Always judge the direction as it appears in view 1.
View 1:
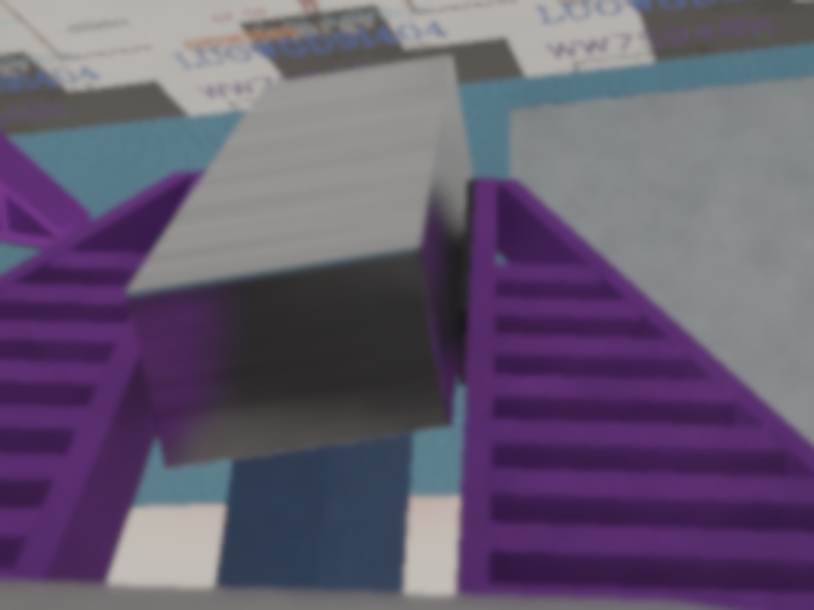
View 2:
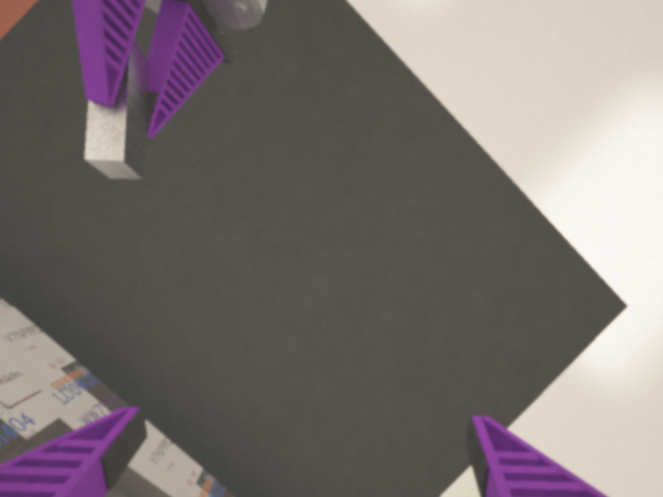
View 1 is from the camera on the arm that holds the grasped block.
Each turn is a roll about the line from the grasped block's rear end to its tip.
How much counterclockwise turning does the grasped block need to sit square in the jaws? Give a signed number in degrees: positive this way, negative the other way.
-11
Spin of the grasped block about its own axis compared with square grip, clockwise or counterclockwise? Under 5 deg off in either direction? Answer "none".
Counterclockwise
